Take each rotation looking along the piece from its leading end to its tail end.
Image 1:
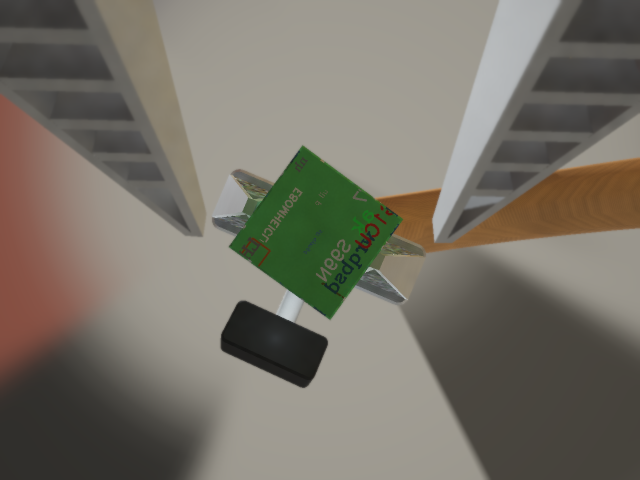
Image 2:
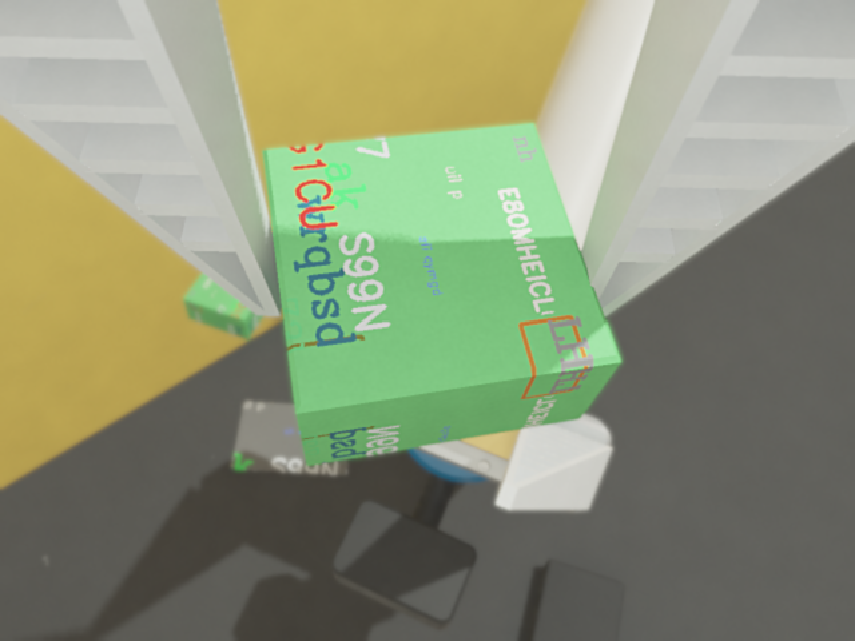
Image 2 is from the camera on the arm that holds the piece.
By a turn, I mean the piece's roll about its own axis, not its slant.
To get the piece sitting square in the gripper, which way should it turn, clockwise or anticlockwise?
Anticlockwise
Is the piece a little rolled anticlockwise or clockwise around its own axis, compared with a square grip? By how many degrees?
Clockwise, 13 degrees
